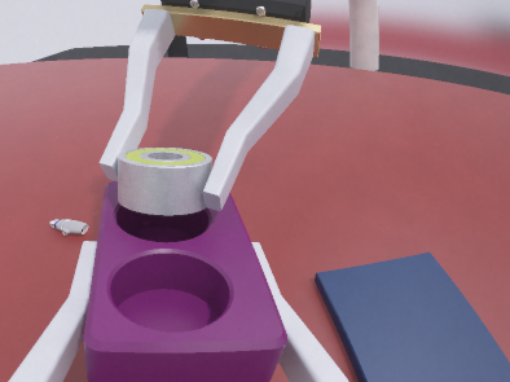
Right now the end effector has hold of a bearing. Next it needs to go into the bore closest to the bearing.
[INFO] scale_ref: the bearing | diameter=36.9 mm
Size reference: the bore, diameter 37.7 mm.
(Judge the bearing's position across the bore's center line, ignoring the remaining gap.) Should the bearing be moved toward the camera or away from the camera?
toward the camera
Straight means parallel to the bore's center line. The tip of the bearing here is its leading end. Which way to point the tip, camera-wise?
Away from the camera.
